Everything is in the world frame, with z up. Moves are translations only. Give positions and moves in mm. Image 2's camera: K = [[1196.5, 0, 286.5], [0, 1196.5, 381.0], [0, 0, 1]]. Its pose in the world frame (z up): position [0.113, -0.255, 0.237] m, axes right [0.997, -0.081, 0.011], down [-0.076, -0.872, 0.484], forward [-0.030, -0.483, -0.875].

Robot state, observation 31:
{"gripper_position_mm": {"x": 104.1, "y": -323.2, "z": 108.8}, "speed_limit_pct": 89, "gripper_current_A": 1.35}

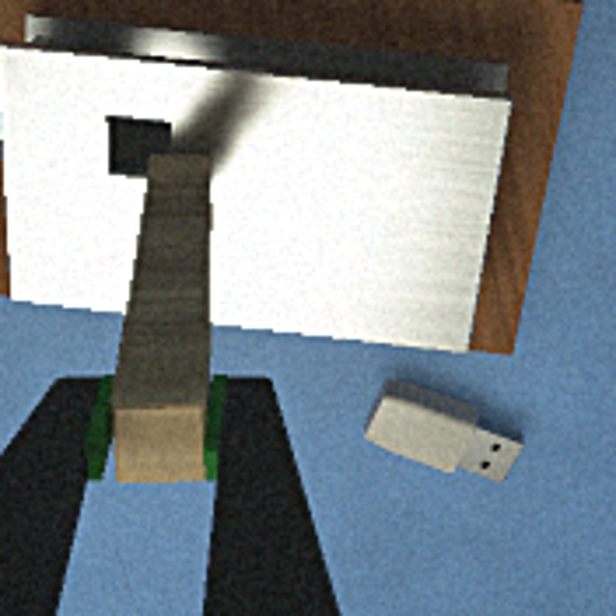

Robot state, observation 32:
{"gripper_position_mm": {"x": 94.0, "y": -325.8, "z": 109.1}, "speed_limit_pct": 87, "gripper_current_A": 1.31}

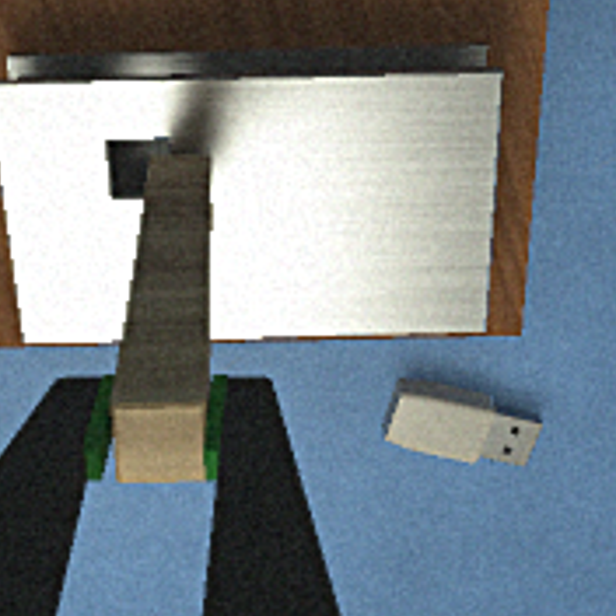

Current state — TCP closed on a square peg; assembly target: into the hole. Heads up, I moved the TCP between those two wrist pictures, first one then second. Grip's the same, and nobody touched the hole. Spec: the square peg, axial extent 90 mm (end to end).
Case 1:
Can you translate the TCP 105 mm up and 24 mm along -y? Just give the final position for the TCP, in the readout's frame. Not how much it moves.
{"x": 94.0, "y": -349.8, "z": 214.1}

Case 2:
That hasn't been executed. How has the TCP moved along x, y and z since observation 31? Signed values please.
{"x": -10.1, "y": -2.6, "z": 0.3}

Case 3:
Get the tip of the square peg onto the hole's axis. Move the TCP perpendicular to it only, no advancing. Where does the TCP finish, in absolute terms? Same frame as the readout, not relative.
{"x": 86.3, "y": -323.5, "z": 109.1}
